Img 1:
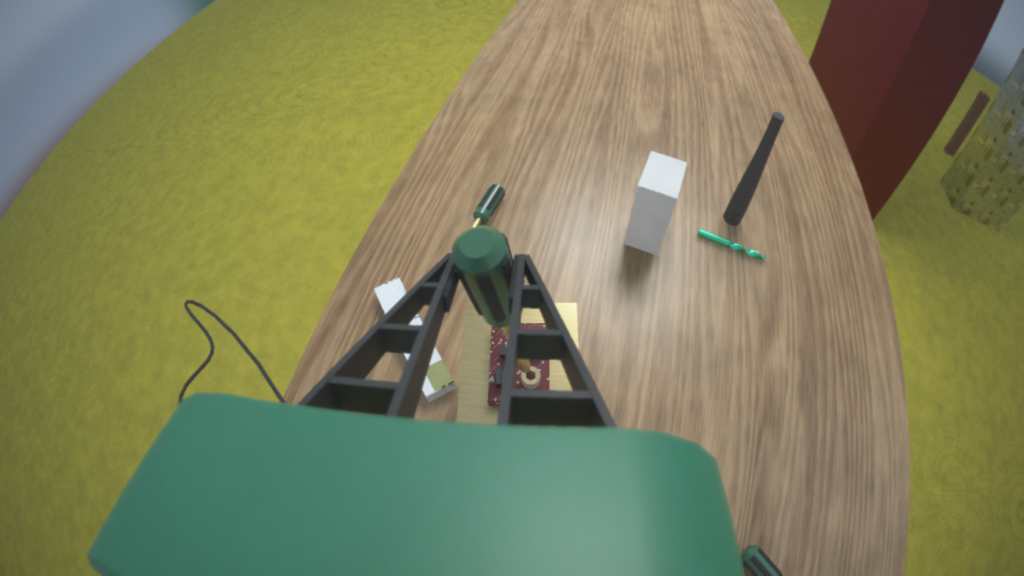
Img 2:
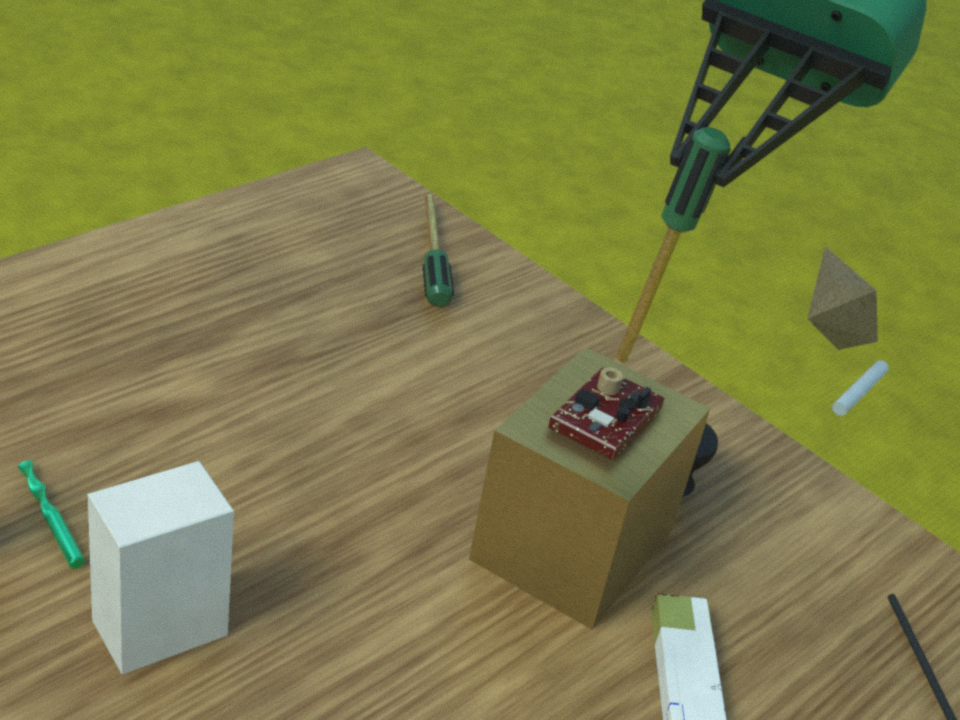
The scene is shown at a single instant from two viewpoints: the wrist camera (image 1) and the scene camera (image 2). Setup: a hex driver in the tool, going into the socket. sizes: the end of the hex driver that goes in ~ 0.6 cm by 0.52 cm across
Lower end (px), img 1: (525,368)
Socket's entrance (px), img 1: (530,375)
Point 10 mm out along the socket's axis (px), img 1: (530,368)
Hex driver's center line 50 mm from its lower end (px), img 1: (512,334)
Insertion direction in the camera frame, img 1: [0.05, 0.53, 0.85]
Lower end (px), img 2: (621,359)
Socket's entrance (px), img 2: (611,374)
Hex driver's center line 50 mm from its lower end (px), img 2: (657,271)
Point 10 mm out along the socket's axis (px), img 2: (616,357)
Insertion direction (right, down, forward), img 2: [-0.14, 0.79, 0.60]
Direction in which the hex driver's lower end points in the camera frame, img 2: [-0.26, 0.78, 0.57]
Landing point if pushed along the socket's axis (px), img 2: (616,376)
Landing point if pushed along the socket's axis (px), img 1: (526,375)

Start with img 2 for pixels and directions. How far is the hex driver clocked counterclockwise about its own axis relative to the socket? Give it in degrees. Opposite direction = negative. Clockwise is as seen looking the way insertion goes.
-2

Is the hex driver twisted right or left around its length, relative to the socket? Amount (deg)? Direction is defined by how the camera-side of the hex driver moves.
Left, 2°

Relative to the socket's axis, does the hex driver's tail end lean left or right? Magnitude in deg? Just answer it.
Right, 7°

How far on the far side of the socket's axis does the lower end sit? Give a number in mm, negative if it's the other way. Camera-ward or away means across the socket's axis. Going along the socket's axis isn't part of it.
-0.9

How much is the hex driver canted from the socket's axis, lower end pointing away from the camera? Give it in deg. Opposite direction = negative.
-2
